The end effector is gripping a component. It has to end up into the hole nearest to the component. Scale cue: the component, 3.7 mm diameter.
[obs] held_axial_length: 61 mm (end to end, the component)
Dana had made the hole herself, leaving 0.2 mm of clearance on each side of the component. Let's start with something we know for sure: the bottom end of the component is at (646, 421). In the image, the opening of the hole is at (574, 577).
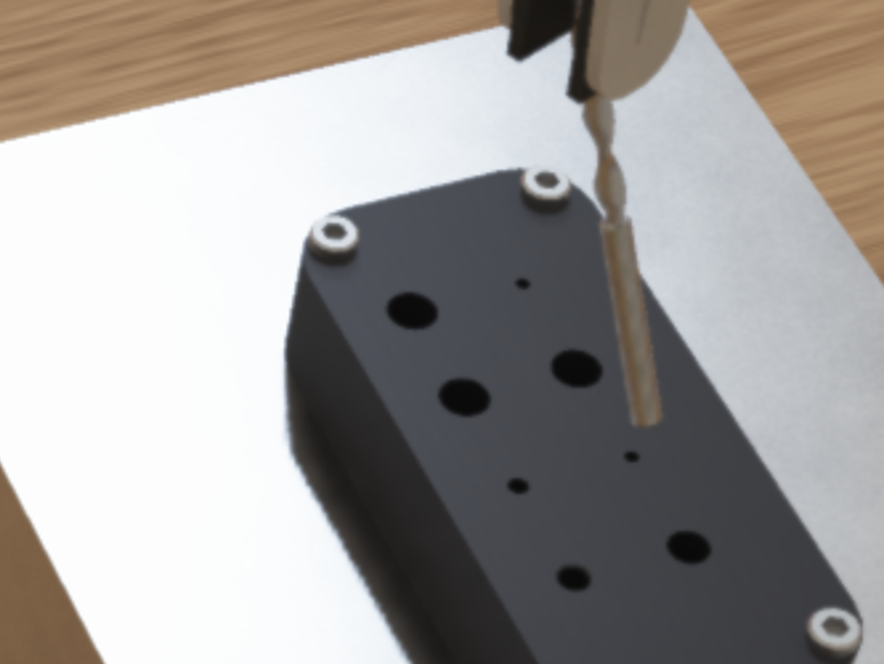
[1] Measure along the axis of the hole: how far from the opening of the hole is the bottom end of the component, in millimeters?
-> 30.4 mm
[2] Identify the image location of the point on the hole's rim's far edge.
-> (577, 566)
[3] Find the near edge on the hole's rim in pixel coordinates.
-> (570, 589)
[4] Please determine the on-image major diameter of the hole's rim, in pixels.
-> 32
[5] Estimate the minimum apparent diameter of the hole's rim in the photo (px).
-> 24
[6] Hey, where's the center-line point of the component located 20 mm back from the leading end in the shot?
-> (623, 273)
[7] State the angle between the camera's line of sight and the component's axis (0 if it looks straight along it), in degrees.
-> 61
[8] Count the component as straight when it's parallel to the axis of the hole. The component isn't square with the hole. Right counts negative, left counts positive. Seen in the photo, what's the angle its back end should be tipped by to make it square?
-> -22°
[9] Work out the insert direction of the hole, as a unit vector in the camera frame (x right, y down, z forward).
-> [-0.02, 0.58, 0.81]
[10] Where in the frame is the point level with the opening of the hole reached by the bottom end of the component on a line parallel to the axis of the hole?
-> (598, 586)
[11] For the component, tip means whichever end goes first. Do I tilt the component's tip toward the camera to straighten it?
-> No.
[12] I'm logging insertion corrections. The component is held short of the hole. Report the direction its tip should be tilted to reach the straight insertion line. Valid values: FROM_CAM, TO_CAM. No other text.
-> FROM_CAM
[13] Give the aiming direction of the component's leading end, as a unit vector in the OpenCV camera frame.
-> [0.25, 0.80, 0.54]
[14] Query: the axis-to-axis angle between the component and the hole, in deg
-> 26
